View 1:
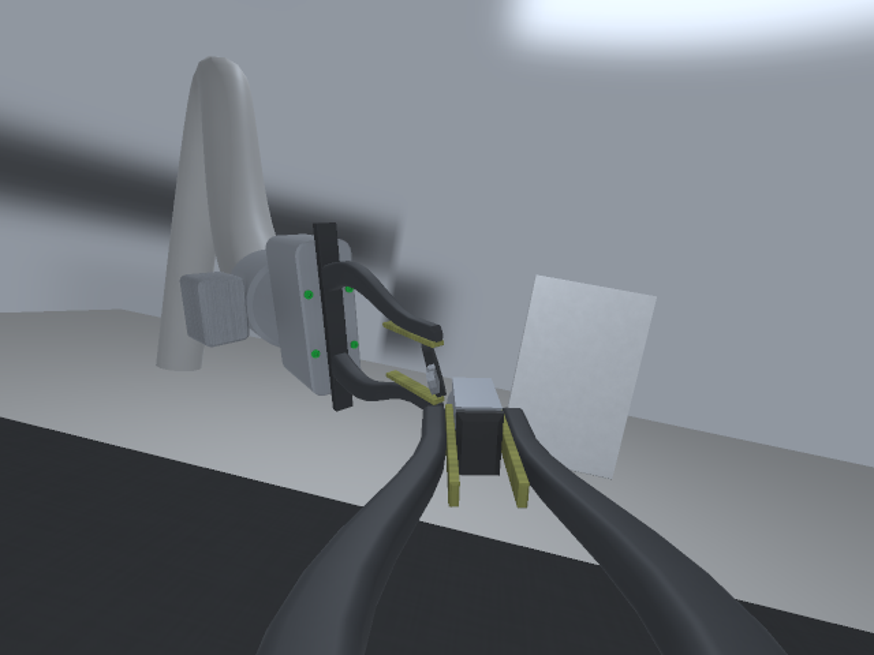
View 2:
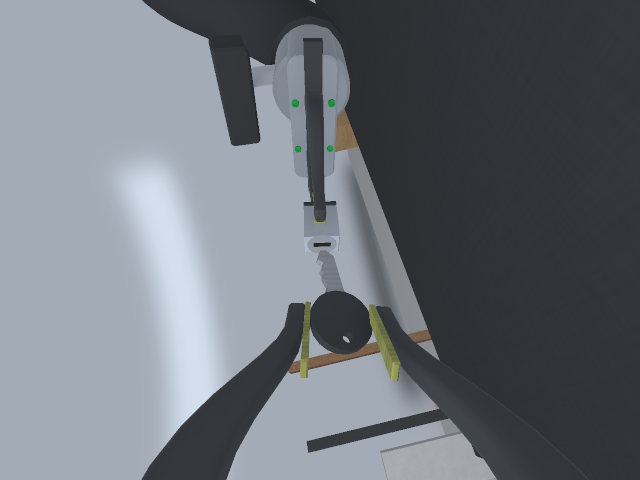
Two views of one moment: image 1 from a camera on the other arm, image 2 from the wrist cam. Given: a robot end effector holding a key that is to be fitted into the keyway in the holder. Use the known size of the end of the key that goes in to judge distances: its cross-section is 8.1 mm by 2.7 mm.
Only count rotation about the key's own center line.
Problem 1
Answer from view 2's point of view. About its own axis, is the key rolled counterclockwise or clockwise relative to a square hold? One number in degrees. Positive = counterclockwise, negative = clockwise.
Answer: -16
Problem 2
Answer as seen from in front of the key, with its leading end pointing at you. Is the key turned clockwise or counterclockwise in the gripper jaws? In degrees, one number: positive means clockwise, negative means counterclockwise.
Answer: -16
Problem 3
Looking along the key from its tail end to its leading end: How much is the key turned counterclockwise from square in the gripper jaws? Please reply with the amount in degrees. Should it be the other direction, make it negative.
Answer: -16
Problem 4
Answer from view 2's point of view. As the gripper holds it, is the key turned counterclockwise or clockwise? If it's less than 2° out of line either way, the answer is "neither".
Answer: clockwise
